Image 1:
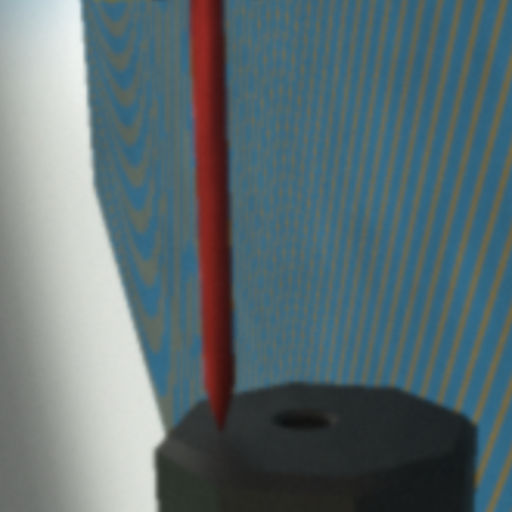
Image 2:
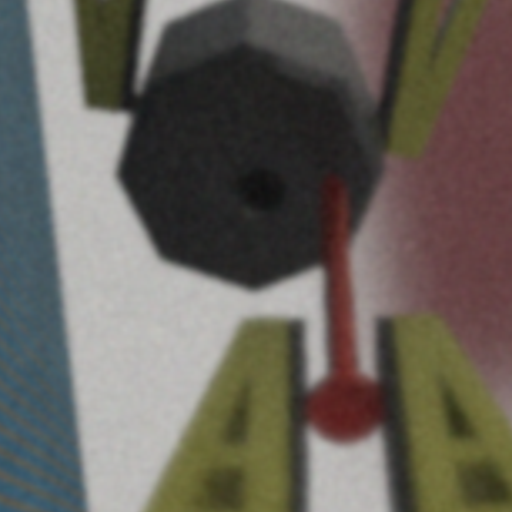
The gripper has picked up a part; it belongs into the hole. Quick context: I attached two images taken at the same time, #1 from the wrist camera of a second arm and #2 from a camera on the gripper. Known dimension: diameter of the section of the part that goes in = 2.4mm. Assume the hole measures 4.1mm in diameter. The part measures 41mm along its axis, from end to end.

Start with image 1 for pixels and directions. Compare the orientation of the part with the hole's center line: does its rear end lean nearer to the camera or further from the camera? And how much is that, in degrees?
0°
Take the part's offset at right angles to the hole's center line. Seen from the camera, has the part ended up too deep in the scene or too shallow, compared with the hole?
Too shallow
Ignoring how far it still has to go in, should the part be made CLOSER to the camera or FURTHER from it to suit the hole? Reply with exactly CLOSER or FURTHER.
FURTHER
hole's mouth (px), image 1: [304, 418]
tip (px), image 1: [221, 430]
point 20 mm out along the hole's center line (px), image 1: [302, 147]
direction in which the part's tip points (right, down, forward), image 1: [0.01, 0.92, 0.39]
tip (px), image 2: [331, 174]
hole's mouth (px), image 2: [259, 192]
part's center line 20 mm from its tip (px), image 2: [337, 271]
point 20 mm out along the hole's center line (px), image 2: [254, 291]
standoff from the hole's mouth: 0.2 mm
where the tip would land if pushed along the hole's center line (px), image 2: [331, 174]
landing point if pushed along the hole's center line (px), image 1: [221, 432]
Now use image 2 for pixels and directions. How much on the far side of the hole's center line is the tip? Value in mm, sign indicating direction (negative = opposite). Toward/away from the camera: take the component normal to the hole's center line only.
-1.8
